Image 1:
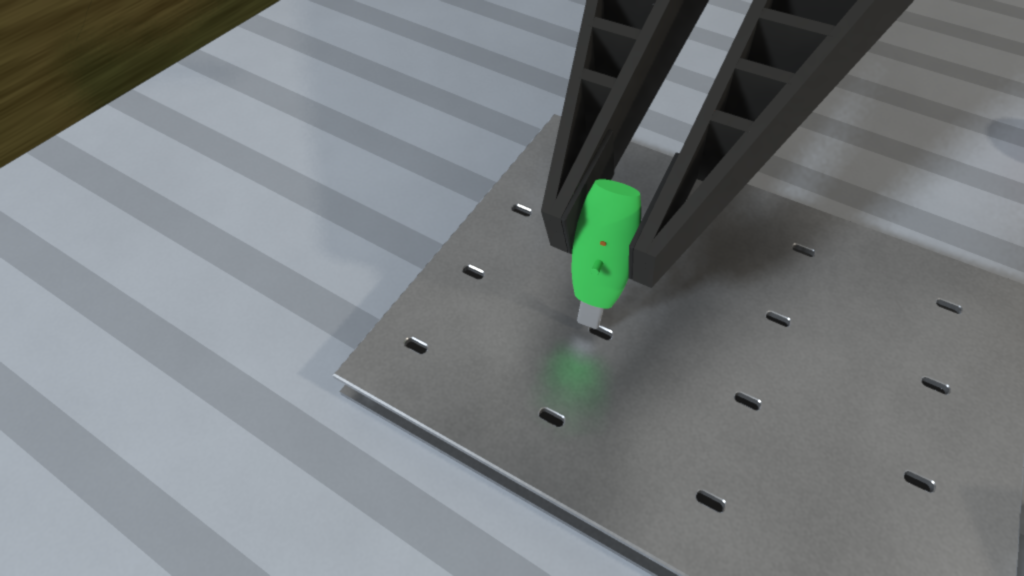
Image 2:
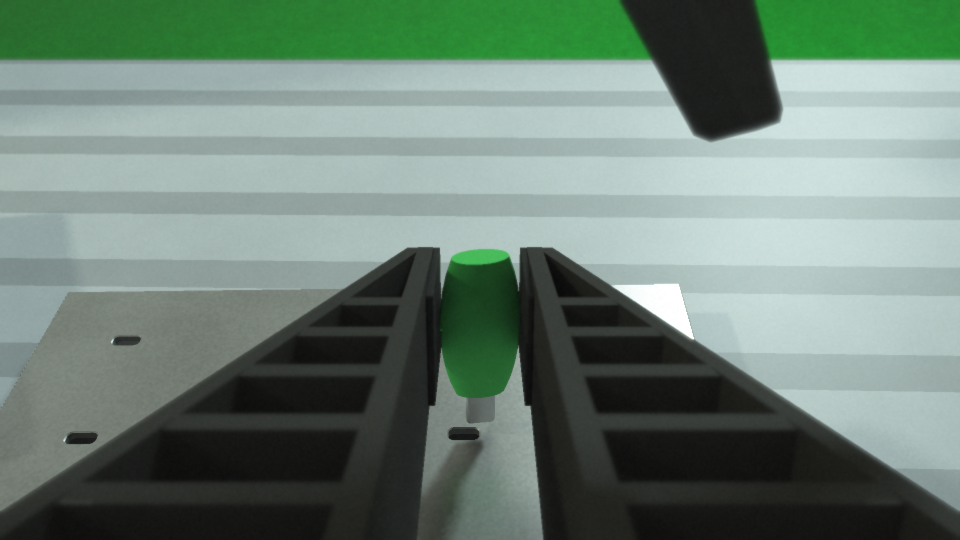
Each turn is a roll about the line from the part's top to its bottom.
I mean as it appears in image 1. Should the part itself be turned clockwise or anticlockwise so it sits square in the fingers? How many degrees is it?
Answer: clockwise, 6°

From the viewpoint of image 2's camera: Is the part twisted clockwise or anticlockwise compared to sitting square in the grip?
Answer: anticlockwise

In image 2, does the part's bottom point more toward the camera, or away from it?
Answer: away
